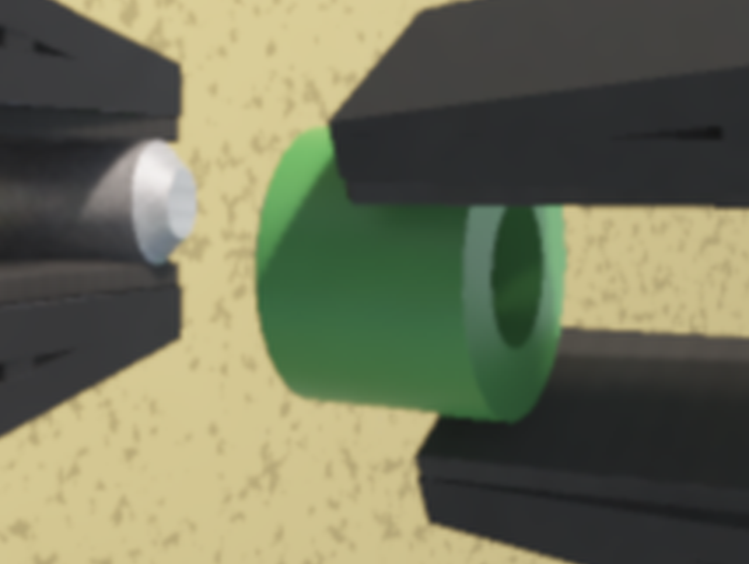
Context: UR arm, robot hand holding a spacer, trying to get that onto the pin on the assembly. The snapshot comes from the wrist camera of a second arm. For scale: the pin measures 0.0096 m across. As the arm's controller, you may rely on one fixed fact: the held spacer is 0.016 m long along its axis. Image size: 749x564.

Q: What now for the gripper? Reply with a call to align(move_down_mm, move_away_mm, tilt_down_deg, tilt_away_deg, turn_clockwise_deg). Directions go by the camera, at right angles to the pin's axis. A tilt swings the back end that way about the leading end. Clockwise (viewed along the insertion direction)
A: align(-4.5, -2.5, -1, 7, 0)
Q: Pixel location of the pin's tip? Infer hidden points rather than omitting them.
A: (182, 202)
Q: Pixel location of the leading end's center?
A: (317, 263)
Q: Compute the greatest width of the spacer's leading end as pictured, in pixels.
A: 275 px
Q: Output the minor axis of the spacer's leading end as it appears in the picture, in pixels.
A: 122 px
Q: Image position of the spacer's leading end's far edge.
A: (374, 262)
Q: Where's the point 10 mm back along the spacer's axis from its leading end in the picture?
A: (442, 269)
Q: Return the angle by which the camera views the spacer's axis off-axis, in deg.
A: 64.1°
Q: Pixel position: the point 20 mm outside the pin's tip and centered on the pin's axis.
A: (437, 205)
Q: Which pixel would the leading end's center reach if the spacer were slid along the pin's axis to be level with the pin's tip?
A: (194, 259)
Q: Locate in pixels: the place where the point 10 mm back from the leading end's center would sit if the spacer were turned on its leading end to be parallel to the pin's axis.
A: (447, 266)
